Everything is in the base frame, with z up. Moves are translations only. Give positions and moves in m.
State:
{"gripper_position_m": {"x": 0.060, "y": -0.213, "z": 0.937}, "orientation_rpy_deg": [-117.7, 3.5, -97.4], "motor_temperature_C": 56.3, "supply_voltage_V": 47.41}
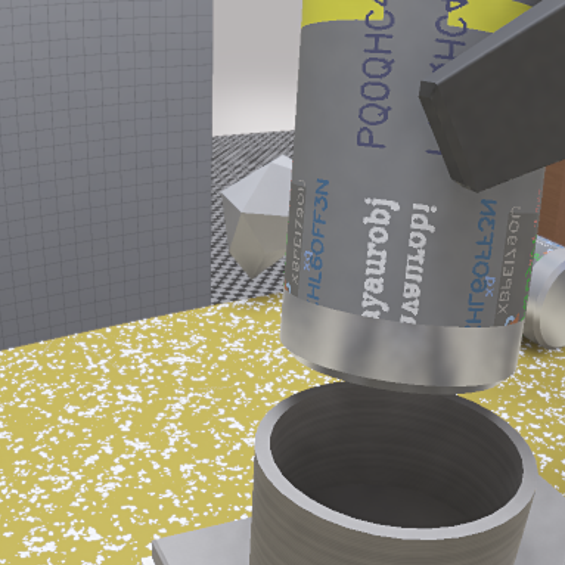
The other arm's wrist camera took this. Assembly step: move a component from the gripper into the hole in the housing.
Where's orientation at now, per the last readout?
[-117.7, 3.5, -97.4]
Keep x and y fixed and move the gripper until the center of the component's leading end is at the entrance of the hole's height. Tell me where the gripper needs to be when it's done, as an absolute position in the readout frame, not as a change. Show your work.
Now at {"x": 0.060, "y": -0.213, "z": 0.937}
Move by {"x": 0.000, "y": 0.000, "z": -0.011}
x: 0.060 + 0.000 = 0.060
y: -0.213 + 0.000 = -0.213
z: 0.937 - 0.011 = 0.926
=> {"x": 0.060, "y": -0.213, "z": 0.926}
